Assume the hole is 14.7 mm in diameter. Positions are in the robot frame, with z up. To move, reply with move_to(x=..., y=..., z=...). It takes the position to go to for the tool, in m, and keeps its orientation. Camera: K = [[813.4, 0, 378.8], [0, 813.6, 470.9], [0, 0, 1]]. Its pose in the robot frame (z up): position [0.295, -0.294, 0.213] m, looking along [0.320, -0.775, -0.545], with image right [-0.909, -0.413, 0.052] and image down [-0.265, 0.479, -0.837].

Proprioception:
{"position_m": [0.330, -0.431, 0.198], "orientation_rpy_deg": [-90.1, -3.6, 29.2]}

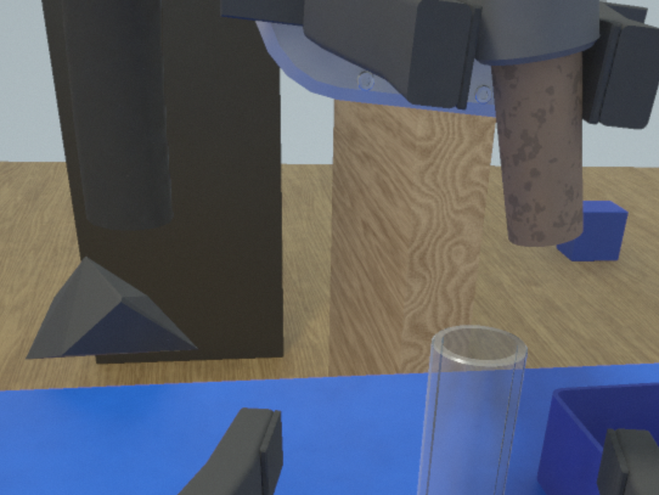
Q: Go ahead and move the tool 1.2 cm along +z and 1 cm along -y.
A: move_to(x=0.330, y=-0.441, z=0.210)
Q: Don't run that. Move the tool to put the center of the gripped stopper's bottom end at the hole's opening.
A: move_to(x=0.337, y=-0.423, z=0.178)
